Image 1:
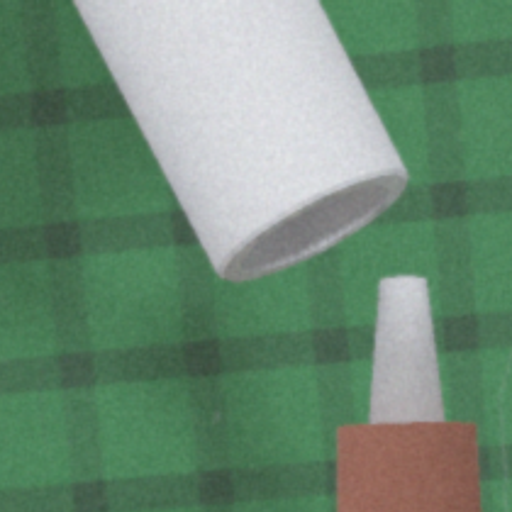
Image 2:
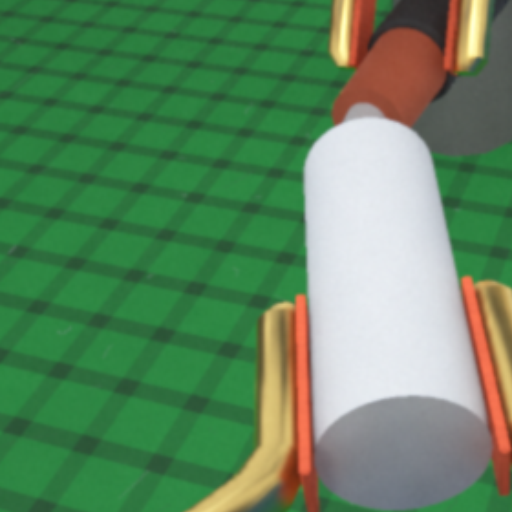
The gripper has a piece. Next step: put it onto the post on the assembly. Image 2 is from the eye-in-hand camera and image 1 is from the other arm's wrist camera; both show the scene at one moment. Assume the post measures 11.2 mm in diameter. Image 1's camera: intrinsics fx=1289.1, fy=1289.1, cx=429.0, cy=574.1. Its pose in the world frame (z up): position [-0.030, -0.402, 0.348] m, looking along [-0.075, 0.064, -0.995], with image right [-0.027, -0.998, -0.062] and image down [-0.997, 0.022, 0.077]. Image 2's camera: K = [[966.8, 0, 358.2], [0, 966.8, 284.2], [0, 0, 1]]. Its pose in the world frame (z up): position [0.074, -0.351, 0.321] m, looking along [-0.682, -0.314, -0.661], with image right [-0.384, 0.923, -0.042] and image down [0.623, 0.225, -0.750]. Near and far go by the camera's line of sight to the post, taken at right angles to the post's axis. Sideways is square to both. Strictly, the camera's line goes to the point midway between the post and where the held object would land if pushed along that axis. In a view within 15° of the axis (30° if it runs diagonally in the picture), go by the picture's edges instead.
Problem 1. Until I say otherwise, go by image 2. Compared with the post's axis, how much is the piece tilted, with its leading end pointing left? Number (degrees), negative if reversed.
+22
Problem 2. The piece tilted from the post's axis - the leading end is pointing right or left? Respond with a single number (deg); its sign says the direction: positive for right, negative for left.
-22
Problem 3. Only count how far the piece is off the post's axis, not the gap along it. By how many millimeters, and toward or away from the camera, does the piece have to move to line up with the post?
5 mm away from the camera.
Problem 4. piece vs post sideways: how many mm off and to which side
4 mm, right
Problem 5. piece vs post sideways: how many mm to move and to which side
4 mm, left
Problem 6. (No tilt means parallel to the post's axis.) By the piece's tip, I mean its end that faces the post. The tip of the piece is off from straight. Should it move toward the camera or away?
toward
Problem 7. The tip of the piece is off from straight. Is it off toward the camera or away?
away
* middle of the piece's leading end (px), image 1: (315, 229)
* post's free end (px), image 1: (403, 280)
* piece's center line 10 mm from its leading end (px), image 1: (249, 103)
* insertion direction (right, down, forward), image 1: [0.03, 1.00, 0.07]
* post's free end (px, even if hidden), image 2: (335, 165)
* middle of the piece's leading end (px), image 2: (368, 172)
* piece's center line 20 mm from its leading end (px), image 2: (382, 282)
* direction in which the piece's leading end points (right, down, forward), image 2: [-0.06, -0.65, 0.75]
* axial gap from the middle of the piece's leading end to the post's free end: 0.3 cm
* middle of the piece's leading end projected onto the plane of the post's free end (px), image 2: (379, 157)
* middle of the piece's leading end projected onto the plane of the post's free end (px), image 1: (316, 278)
